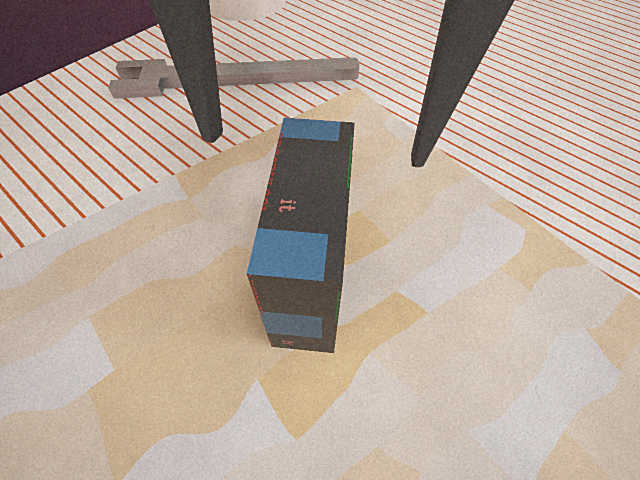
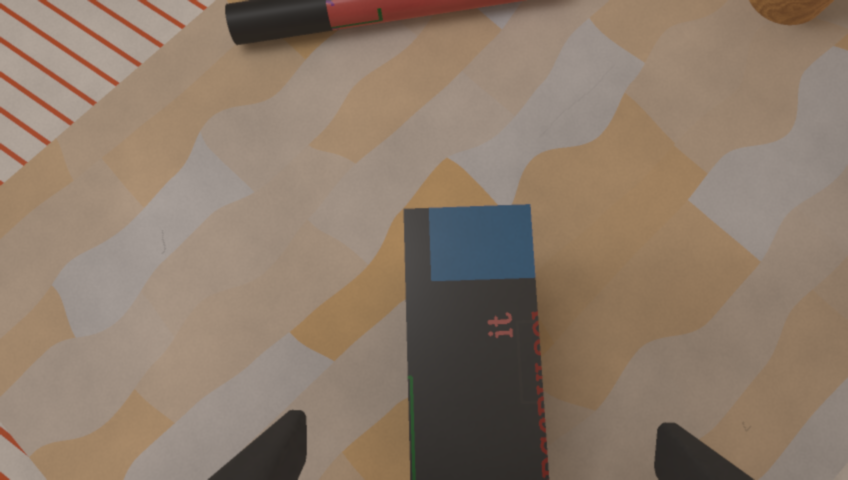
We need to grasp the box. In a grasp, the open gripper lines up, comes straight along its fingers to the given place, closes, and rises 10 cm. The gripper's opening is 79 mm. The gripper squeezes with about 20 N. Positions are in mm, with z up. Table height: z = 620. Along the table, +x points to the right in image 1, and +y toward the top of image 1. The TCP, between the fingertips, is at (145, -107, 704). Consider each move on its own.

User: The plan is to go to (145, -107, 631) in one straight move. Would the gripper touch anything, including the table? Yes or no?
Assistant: No

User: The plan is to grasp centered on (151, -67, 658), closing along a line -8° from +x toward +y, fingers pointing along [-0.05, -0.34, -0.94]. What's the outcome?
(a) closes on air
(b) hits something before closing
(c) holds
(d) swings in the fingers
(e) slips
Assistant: a

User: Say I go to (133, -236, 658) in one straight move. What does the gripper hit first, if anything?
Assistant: Nothing

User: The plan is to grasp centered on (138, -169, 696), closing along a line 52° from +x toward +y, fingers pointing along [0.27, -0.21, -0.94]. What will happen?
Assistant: A finger hits the box on the way in.

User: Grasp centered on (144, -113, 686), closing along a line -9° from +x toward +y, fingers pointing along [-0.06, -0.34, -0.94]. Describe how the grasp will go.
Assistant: It's held firmly, and lifts cleanly.

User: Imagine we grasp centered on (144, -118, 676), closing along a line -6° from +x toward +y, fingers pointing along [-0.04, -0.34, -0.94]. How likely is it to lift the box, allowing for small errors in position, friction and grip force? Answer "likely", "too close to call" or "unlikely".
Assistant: likely

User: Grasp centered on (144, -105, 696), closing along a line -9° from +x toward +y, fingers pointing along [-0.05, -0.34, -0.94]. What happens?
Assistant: It's held firmly, and lifts cleanly.

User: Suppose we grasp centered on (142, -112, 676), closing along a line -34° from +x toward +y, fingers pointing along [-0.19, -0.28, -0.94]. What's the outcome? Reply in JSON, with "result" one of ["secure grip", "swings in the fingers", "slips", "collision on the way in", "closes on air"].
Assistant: {"result": "secure grip"}
